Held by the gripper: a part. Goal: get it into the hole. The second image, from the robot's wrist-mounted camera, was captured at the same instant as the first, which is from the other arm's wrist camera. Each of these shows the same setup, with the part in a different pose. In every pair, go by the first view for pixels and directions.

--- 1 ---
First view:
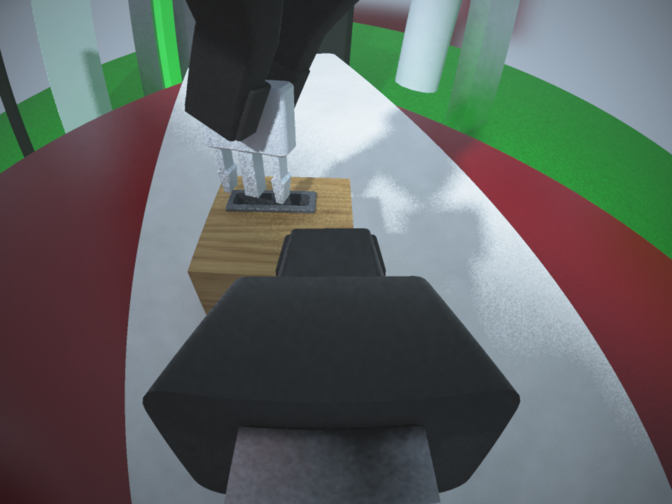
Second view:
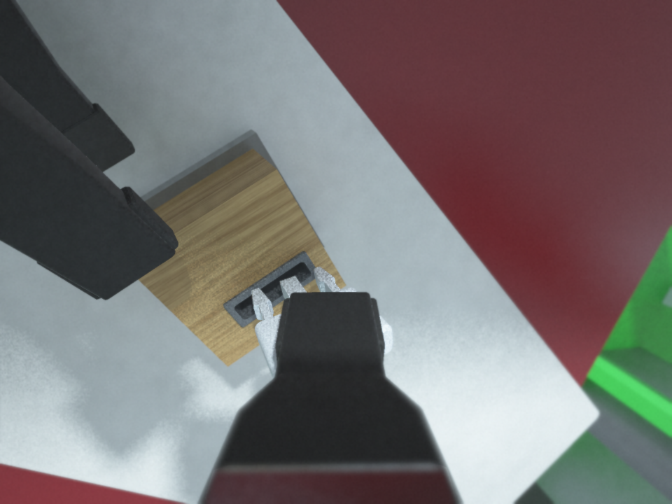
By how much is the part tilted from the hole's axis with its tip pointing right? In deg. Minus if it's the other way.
2
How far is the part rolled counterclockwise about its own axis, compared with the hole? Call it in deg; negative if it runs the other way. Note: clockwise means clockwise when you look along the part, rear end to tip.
-19
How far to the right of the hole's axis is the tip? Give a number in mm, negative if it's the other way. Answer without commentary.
-5
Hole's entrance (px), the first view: [271, 198]

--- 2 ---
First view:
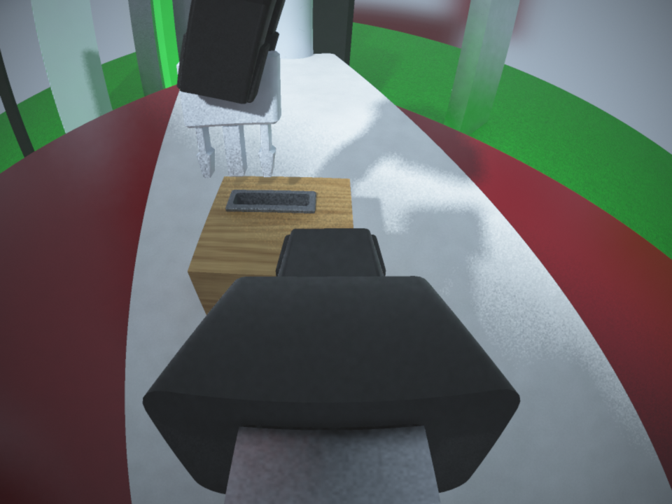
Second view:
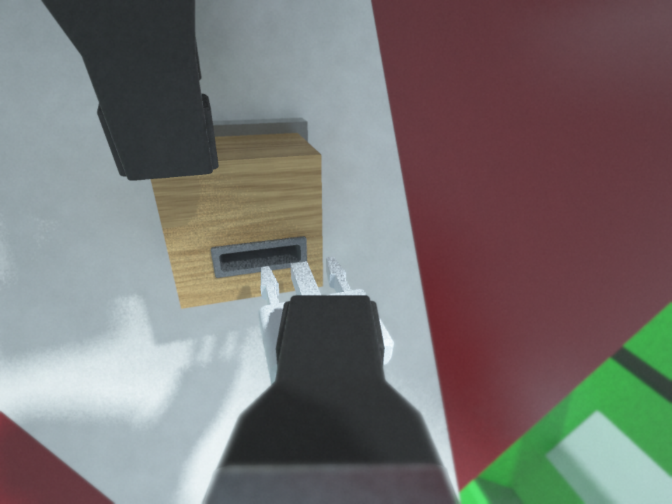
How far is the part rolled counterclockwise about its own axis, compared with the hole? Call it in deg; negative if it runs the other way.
0
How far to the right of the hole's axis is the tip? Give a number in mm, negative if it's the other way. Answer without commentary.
-10
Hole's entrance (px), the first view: [271, 198]

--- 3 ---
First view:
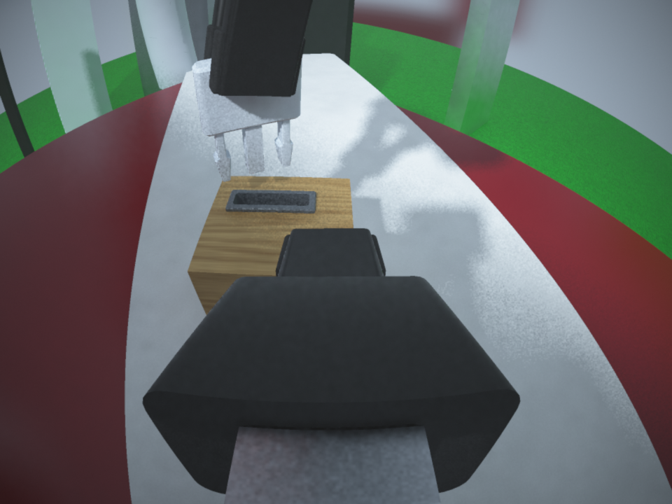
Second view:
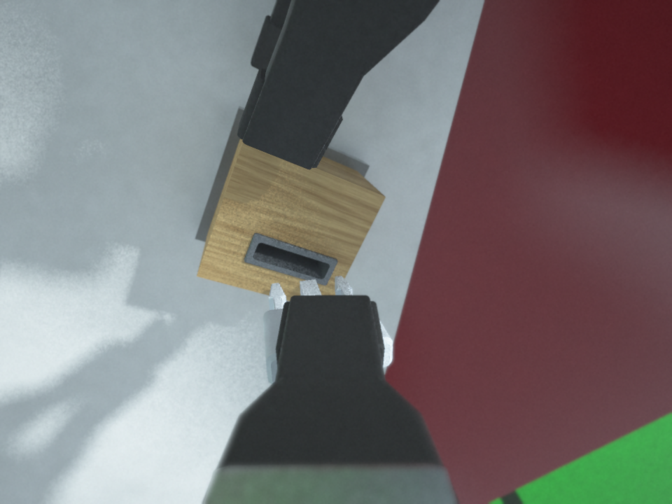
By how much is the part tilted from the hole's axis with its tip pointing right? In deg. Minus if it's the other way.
0
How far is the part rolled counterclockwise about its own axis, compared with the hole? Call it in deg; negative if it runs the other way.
25
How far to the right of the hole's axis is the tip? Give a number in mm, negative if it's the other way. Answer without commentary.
-4
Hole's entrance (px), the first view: [271, 198]

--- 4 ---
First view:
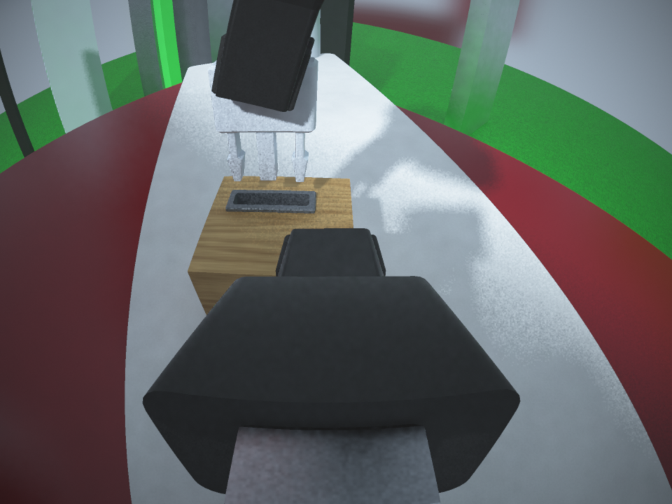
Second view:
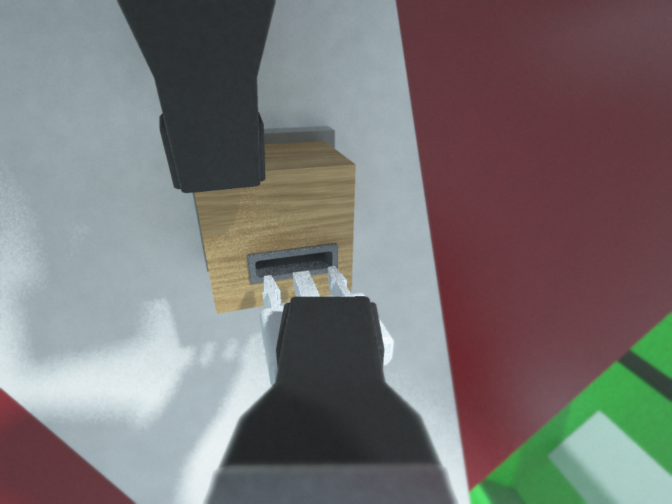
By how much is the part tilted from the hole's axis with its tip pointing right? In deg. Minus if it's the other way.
0
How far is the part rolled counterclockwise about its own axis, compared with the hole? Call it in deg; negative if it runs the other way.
0
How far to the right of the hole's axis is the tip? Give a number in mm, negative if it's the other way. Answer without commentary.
0
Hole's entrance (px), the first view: [271, 198]

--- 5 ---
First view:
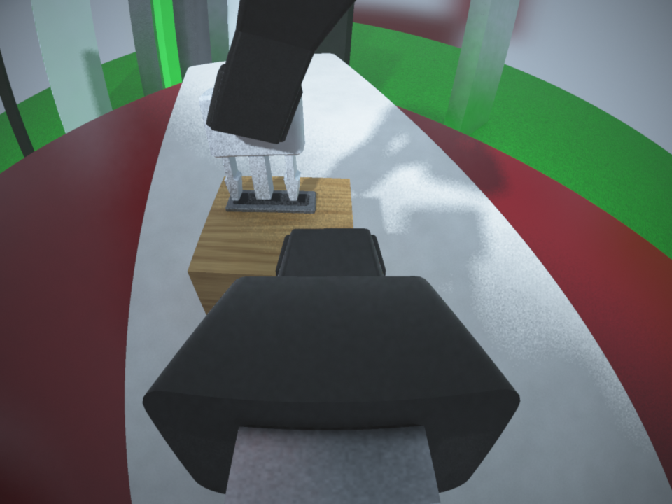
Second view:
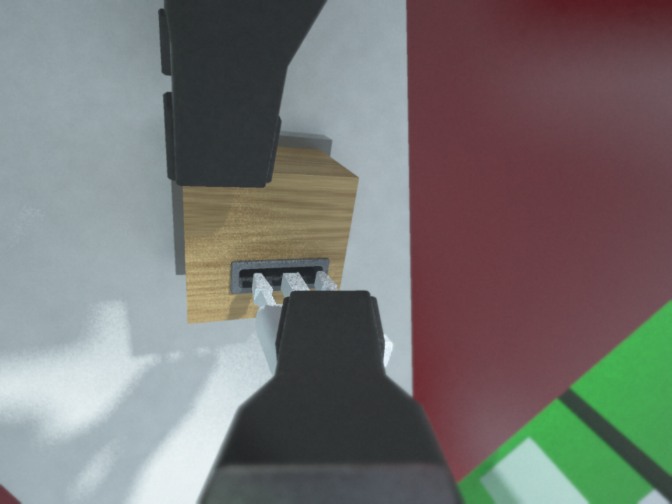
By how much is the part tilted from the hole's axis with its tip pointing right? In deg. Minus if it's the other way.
3
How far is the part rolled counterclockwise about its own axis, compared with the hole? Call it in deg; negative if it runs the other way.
-3
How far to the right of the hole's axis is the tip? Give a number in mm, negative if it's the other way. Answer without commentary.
-2
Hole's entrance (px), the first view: [271, 198]

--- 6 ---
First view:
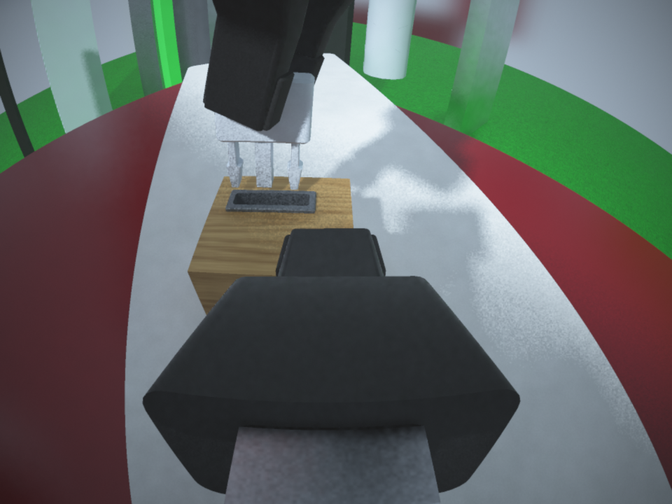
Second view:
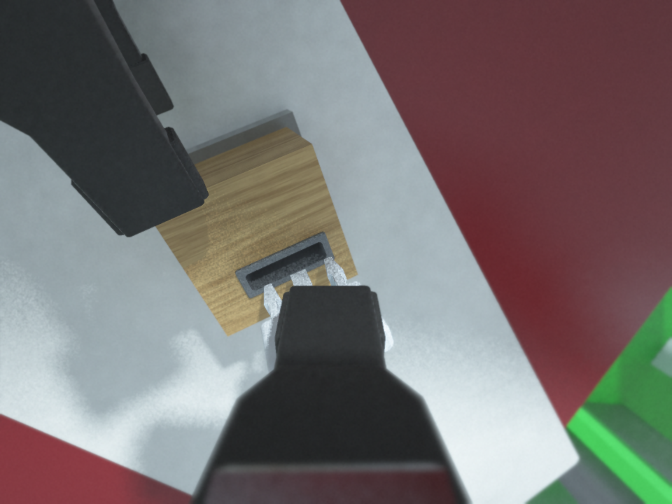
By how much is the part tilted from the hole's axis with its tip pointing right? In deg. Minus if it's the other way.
-2
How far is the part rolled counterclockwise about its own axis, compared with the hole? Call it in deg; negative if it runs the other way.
1
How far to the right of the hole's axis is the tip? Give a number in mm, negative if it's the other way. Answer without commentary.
-2
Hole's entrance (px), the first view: [271, 198]
